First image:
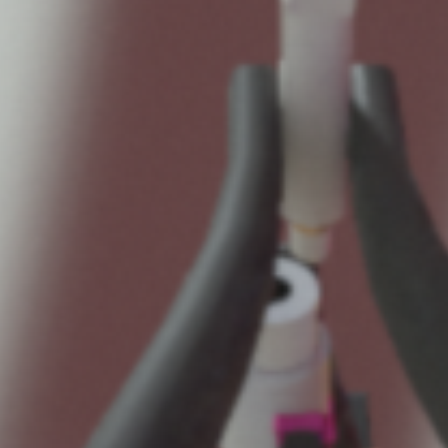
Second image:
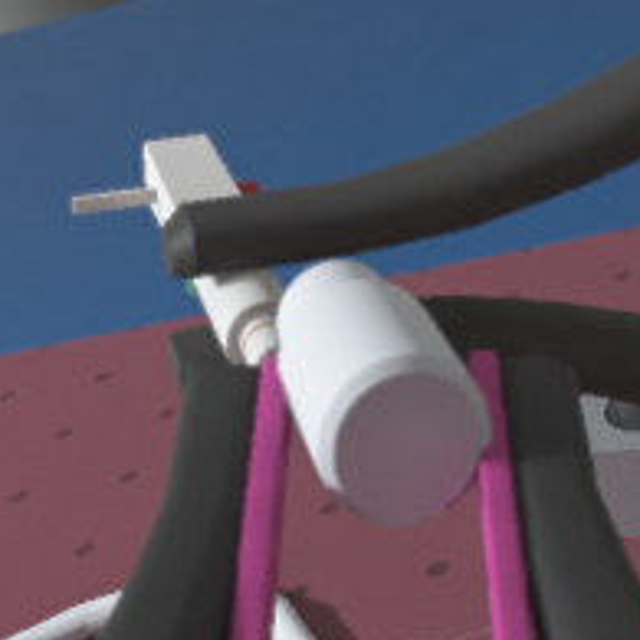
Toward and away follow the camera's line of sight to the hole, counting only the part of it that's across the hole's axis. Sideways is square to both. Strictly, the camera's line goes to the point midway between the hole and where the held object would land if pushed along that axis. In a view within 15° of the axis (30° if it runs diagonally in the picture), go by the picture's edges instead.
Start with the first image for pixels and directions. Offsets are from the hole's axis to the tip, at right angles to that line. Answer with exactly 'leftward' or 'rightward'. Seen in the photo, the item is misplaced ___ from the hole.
rightward
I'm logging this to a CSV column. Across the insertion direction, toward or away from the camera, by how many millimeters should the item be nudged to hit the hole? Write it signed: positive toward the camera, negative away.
5.1
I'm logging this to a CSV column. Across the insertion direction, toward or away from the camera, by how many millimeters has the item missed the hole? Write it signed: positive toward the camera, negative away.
-5.1
